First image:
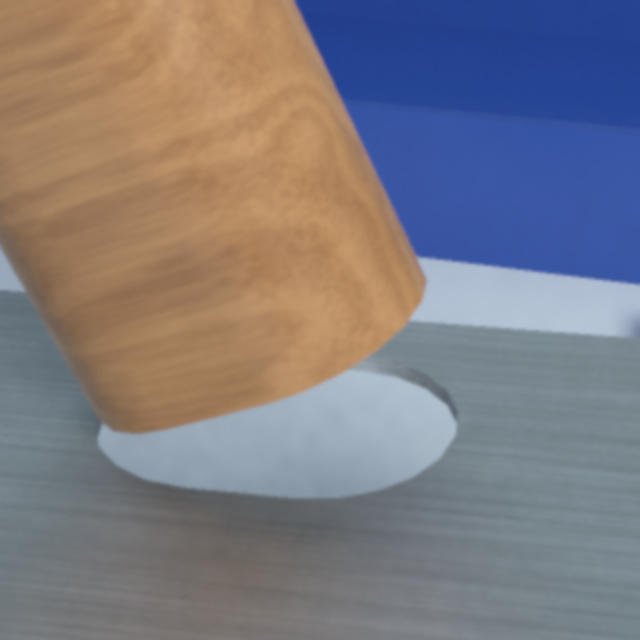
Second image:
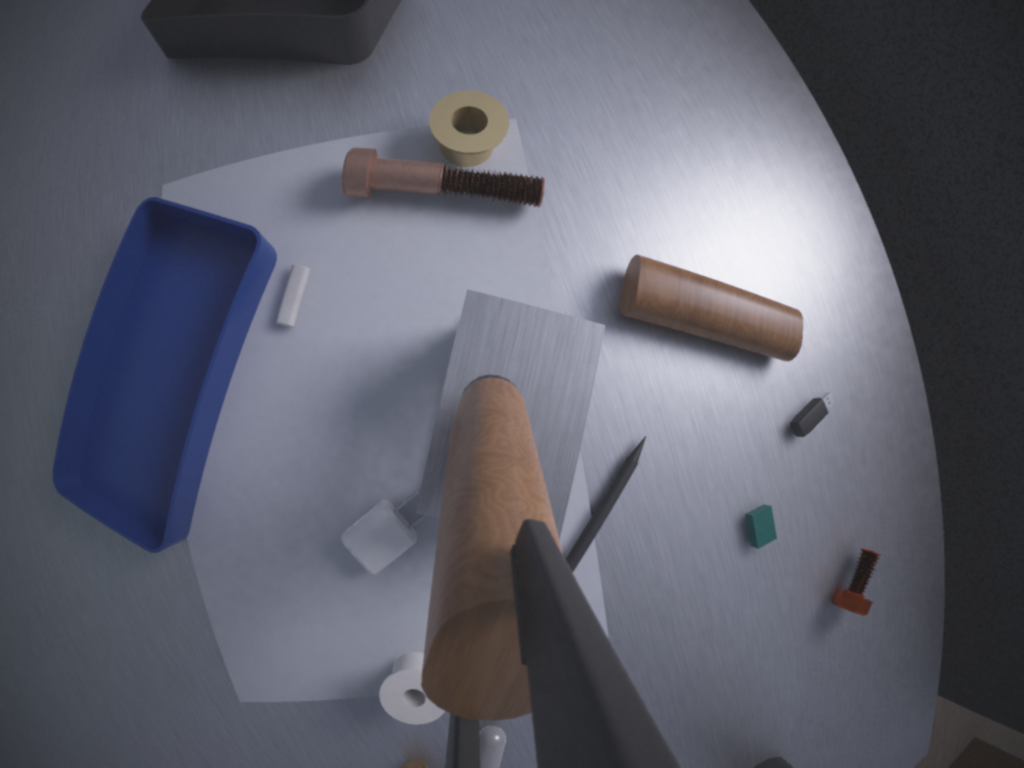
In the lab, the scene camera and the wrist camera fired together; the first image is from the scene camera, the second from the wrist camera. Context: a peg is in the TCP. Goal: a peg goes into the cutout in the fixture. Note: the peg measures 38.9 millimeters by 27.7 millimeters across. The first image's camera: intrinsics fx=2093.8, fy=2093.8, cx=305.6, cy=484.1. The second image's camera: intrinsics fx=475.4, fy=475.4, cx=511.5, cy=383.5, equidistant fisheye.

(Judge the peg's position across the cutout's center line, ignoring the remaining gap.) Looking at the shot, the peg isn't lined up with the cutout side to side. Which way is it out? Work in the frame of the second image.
Left
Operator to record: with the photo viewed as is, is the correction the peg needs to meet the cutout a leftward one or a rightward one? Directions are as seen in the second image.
Rightward
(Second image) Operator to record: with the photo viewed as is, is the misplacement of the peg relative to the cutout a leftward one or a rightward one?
Leftward
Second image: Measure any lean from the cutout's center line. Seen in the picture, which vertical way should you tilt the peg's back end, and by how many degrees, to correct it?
Up, 22°
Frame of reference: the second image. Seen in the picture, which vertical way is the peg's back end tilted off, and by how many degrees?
Down, 22°
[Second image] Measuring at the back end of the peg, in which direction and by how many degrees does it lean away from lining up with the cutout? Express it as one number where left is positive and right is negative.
+4°
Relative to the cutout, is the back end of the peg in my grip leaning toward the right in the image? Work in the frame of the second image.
No
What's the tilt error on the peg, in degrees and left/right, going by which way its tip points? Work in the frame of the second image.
4° right
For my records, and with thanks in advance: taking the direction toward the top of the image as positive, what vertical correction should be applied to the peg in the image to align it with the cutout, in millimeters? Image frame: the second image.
+1.1 mm
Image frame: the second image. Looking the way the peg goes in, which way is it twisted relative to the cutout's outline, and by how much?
Clockwise, 3°
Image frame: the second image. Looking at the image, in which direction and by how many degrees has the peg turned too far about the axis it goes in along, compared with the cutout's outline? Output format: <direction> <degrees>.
clockwise 3
